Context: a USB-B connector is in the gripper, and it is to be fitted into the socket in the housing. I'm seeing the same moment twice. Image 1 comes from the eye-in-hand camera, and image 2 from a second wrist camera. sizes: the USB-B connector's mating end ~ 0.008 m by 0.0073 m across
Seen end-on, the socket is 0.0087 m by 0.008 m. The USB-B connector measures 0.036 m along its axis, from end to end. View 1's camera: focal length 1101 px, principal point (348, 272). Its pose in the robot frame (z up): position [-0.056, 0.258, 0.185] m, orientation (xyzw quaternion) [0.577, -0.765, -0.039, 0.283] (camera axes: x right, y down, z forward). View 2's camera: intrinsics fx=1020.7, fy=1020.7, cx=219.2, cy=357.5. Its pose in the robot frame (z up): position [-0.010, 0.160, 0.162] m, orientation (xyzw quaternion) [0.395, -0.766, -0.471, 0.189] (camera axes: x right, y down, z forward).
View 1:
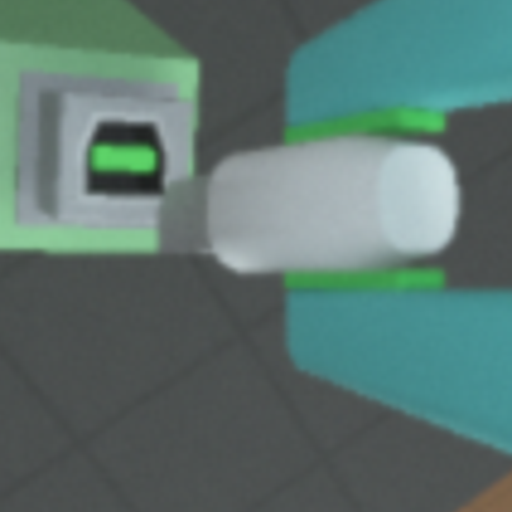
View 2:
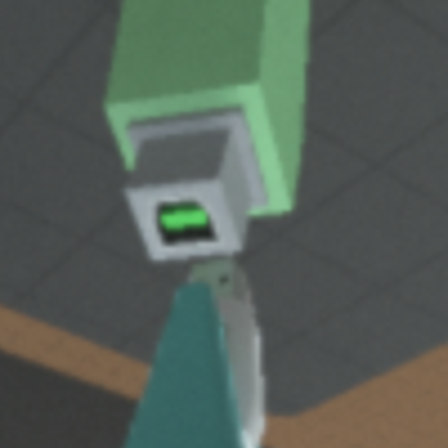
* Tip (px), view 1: (191, 218)
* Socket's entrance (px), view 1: (126, 159)
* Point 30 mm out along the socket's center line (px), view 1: (213, 177)
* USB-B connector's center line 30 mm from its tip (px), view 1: (368, 203)
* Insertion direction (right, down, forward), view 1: [-0.42, -0.14, 0.90]
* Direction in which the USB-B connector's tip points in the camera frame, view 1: [-0.59, 0.00, 0.81]
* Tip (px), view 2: (218, 282)
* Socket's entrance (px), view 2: (183, 222)
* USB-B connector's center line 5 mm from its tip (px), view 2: (218, 301)
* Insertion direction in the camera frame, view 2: [0.15, -0.72, 0.68]
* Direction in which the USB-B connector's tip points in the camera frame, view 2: [0.00, -0.59, 0.81]
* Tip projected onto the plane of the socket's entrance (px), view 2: (226, 246)
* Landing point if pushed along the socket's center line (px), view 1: (171, 211)

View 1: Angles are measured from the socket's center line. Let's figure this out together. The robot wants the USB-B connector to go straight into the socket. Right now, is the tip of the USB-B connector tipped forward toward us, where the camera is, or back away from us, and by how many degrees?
Forward toward us, 9 degrees.

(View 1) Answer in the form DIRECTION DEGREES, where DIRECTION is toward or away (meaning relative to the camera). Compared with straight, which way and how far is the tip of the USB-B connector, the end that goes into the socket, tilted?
toward 9

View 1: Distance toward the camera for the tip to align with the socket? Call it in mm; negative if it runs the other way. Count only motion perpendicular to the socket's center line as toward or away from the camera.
6.2

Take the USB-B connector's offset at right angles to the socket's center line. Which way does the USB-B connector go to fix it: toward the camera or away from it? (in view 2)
Toward the camera, 2.5 mm.

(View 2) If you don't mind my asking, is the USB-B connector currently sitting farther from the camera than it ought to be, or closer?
farther
